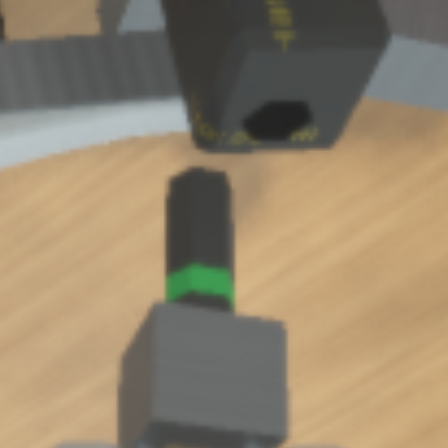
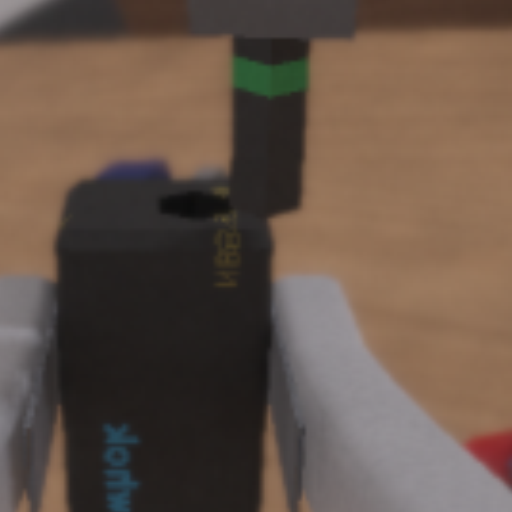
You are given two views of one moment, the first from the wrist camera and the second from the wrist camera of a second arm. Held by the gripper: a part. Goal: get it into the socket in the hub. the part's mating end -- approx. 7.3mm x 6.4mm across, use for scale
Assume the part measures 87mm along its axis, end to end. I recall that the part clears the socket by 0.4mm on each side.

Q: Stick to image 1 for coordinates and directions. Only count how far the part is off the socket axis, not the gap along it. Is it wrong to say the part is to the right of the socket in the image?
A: Yes
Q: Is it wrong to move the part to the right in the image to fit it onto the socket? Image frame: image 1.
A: No
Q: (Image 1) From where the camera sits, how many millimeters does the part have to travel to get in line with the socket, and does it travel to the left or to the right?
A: 9 mm, to the right
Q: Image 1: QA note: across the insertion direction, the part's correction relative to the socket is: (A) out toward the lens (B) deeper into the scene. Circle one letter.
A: A
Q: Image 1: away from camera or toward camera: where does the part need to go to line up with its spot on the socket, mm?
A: toward camera, 3 mm
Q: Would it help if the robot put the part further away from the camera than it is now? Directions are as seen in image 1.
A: No
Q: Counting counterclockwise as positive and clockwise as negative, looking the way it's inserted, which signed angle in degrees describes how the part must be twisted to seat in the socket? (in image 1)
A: 6°
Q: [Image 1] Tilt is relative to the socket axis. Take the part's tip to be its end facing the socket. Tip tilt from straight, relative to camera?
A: 5° away from the camera.
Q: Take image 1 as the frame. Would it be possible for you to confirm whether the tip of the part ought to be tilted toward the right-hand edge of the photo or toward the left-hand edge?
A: It ought to be tilted toward the left-hand edge.
